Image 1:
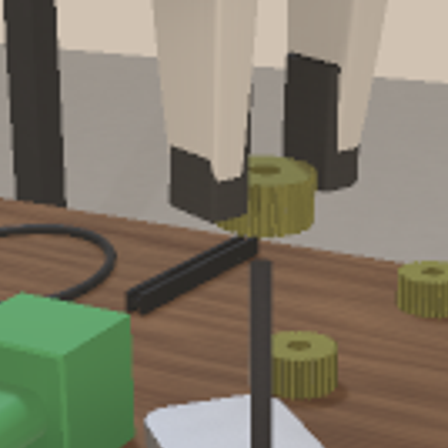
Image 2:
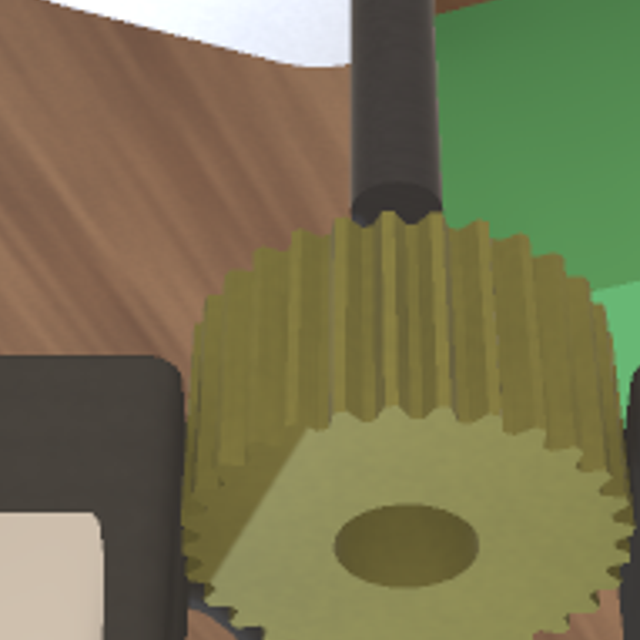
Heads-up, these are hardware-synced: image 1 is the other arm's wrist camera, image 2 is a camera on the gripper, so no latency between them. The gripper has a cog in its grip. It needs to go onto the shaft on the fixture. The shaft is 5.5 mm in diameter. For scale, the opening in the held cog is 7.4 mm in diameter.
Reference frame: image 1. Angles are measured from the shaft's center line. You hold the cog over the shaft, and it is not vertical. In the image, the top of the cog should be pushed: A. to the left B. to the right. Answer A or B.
A
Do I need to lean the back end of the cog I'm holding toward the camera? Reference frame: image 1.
No.
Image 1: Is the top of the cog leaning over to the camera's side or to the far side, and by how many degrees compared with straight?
To the camera's side, 2 degrees.
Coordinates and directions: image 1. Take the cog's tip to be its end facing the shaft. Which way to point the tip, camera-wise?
Toward the camera.
